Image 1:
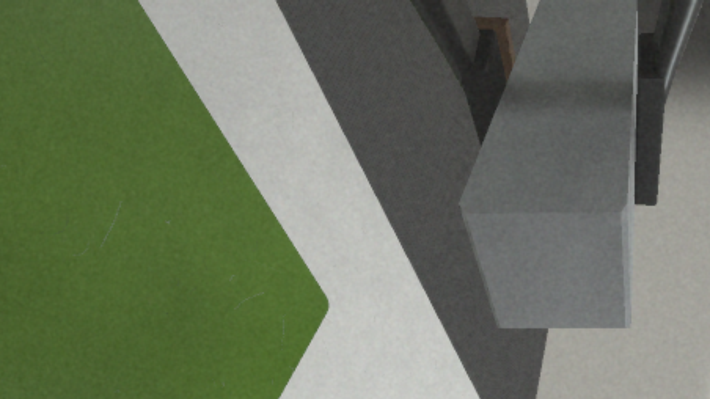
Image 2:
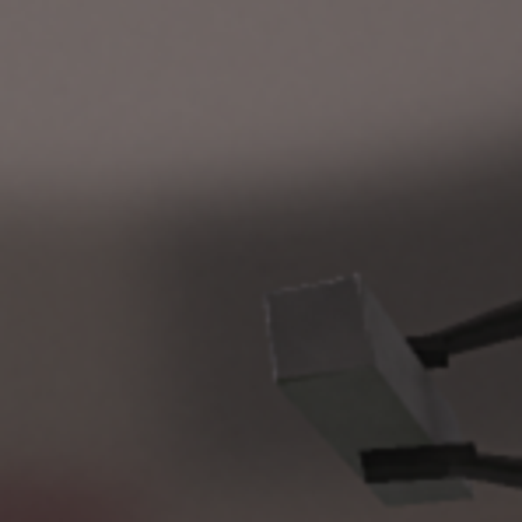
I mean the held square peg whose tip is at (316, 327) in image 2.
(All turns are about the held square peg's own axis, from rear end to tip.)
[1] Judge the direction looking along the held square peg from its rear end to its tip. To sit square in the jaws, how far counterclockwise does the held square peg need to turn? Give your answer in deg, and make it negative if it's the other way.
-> -2
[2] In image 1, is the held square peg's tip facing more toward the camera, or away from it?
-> away
